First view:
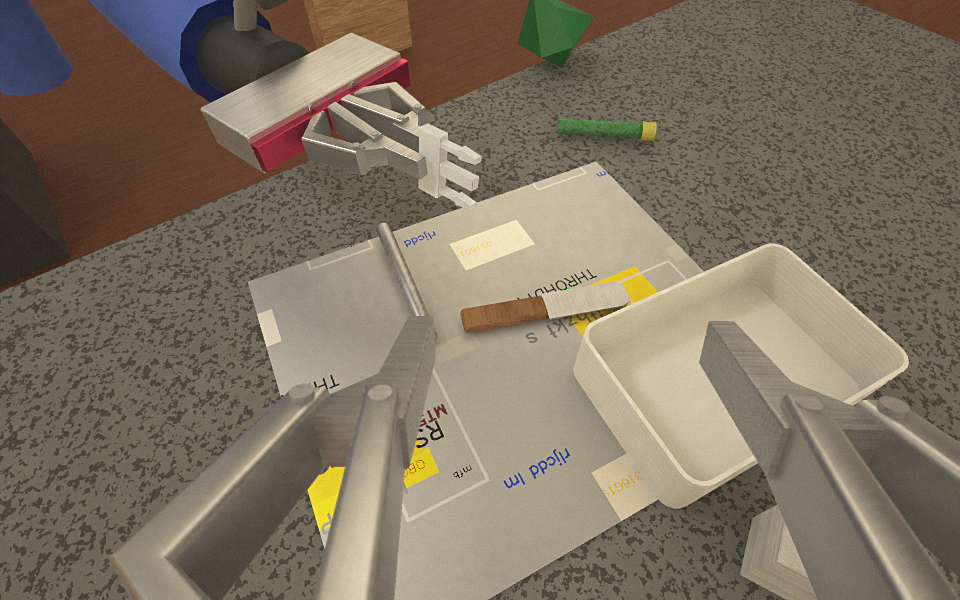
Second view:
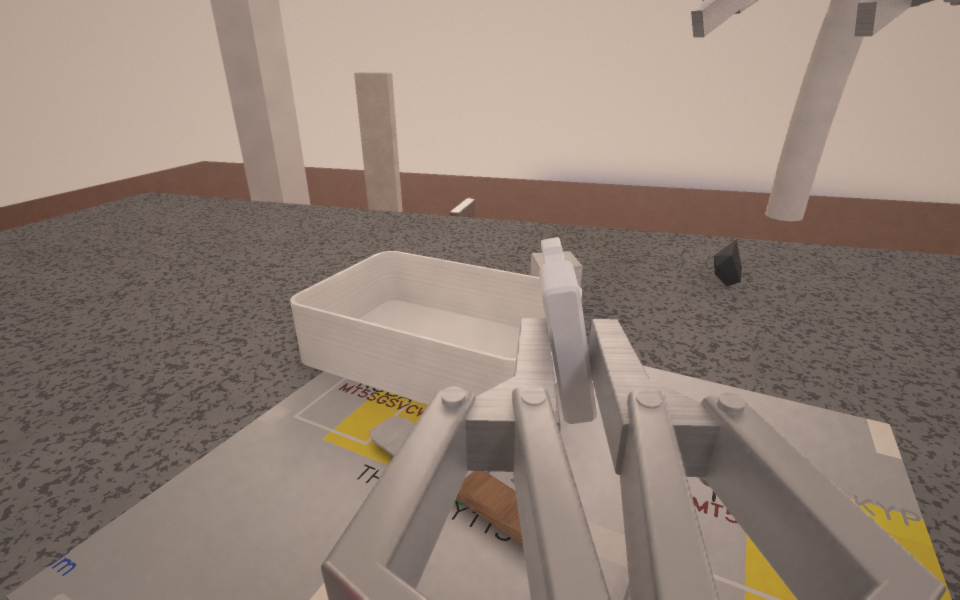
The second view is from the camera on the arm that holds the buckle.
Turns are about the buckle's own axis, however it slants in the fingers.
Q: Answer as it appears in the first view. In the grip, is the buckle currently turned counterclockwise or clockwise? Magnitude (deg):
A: Clockwise, 12 degrees
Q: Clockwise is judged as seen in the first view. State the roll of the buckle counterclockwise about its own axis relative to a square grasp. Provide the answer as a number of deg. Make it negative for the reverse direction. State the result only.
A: -12
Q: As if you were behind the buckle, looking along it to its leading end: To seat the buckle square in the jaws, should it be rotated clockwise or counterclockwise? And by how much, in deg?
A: Clockwise, 12 degrees
